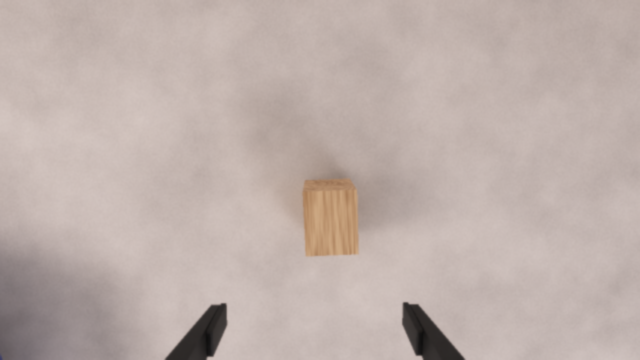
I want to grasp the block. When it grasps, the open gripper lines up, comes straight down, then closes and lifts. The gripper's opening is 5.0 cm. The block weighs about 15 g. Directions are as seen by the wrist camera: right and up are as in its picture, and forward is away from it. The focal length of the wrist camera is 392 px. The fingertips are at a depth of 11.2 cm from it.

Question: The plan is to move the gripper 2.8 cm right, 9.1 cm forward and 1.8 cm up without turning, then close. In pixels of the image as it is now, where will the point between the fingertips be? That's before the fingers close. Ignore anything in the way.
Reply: [370, 218]

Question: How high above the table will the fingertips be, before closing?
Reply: 0.7 cm

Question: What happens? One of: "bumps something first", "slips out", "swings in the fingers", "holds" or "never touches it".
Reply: bumps something first

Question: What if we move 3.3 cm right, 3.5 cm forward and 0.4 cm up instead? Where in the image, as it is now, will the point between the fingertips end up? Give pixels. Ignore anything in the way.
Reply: [403, 271]

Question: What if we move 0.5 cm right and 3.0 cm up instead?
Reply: [331, 208]

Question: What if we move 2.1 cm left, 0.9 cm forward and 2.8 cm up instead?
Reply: [246, 212]

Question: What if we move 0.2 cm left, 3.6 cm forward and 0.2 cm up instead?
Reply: [309, 274]

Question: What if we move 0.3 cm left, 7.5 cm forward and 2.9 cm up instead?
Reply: [311, 200]

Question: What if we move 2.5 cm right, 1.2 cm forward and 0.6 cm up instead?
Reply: [393, 281]
